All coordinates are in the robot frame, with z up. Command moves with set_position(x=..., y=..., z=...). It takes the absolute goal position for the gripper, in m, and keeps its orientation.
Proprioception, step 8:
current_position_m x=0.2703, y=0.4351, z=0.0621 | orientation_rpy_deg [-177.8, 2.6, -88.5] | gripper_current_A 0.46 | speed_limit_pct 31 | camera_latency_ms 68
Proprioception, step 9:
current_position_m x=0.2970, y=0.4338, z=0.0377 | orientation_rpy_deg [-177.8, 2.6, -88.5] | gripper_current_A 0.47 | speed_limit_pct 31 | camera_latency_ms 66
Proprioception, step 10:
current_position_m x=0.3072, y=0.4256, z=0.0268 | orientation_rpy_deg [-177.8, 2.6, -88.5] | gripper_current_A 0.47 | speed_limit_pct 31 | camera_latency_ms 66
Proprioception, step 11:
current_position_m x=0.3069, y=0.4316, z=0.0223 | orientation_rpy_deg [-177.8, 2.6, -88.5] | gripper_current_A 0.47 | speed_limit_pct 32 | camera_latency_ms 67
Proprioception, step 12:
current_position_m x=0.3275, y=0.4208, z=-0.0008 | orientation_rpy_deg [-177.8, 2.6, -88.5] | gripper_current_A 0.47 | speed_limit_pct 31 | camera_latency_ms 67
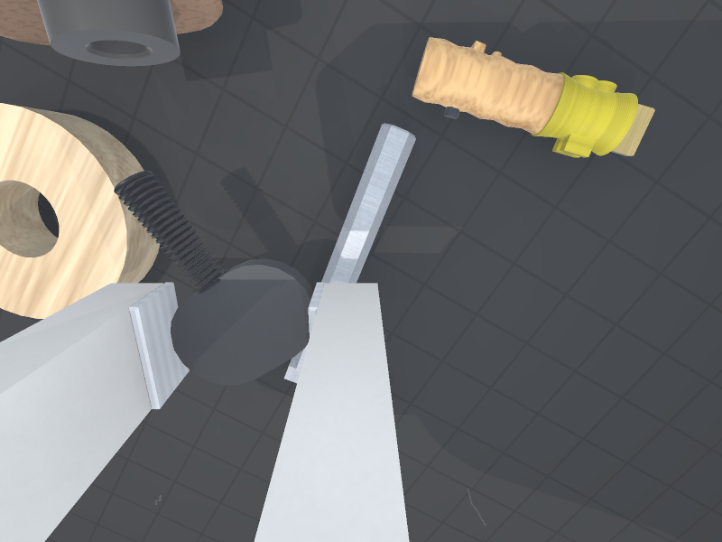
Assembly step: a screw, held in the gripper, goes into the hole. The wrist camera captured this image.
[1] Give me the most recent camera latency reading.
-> 67 ms
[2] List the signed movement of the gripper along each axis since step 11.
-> x=0.0206, y=-0.0108, z=-0.0231
